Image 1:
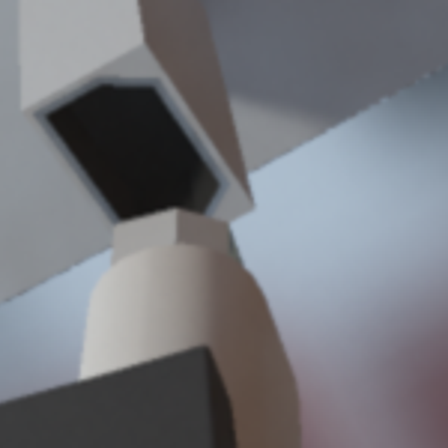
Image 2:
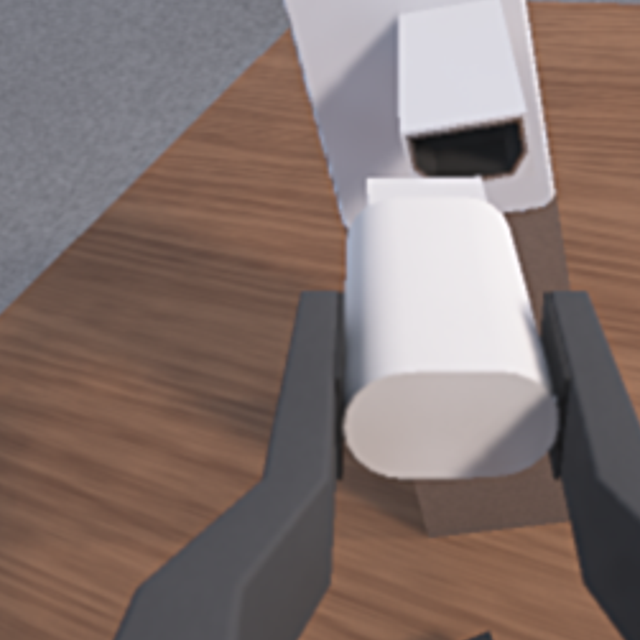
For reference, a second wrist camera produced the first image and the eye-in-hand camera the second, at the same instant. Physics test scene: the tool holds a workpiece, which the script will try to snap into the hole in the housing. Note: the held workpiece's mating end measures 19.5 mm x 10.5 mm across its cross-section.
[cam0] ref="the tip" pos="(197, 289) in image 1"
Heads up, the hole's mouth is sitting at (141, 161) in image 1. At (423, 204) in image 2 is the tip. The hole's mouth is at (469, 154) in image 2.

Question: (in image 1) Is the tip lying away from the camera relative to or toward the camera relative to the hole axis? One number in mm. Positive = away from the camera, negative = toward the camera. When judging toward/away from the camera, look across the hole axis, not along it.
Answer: +8

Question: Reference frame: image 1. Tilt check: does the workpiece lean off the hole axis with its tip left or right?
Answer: Right

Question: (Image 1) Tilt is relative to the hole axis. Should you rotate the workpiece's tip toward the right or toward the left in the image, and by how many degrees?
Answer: Toward the left, 6.8°

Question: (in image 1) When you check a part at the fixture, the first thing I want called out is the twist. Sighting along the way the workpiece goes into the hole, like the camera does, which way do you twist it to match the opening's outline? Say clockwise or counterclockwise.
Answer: counterclockwise
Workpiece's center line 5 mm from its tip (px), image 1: (196, 319)
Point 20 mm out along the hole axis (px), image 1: (157, 273)
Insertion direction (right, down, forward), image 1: [-0.03, -0.39, 0.92]
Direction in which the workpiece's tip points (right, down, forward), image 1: [0.09, -0.39, 0.92]
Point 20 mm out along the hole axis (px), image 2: (478, 225)
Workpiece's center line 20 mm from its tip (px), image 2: (432, 275)
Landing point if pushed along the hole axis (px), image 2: (421, 162)
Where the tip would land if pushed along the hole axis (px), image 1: (185, 221)

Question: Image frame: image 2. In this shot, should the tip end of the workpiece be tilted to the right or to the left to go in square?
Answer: It should be tilted to the right.

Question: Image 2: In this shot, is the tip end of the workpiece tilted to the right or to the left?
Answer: It's tilted to the left.

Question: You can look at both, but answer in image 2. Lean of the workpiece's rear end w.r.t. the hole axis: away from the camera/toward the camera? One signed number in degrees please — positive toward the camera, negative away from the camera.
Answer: +6.2

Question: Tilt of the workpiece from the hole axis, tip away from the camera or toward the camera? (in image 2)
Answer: Away
